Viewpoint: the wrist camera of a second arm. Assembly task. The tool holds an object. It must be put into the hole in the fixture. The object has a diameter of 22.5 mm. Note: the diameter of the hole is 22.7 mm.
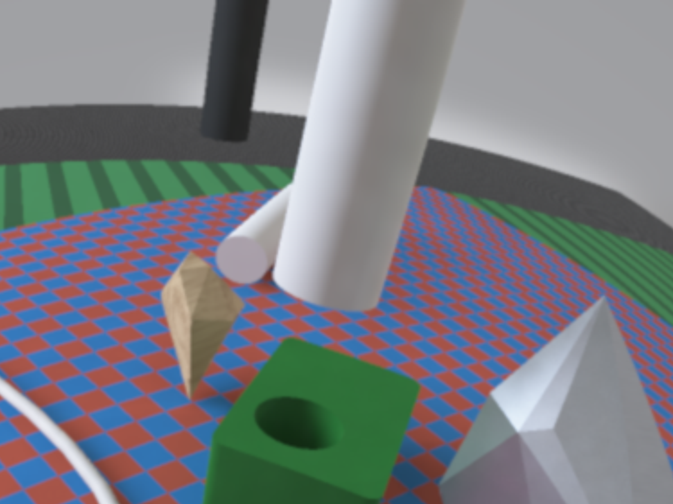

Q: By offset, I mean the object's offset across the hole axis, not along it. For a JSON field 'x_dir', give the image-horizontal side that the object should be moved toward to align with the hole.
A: right

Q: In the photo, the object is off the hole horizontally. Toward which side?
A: The left side

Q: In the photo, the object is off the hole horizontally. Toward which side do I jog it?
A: The right side

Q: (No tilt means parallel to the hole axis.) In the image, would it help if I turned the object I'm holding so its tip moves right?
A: Yes

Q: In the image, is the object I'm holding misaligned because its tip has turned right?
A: No

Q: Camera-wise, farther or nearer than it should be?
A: Nearer

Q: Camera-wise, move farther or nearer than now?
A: Farther
